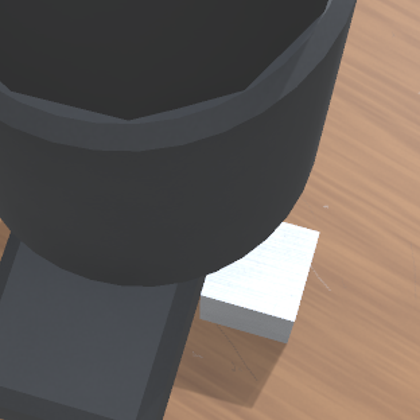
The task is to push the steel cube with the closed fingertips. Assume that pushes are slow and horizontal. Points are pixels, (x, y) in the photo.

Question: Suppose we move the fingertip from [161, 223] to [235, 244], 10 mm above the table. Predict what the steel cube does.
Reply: It slides, and turns clockwise by about 10° (seen from above).
